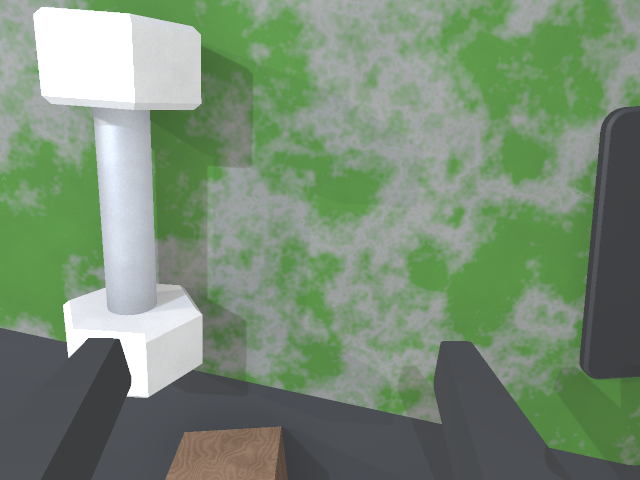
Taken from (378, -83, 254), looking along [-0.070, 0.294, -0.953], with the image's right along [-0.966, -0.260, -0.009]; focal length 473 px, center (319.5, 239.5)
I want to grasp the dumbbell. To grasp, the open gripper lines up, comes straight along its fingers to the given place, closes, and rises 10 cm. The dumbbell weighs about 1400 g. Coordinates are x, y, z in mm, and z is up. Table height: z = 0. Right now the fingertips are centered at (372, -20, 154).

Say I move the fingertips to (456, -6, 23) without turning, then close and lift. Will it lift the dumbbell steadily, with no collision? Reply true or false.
true

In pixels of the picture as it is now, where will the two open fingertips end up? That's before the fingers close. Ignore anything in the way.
(58, 202) and (207, 203)

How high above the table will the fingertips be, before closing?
23 mm
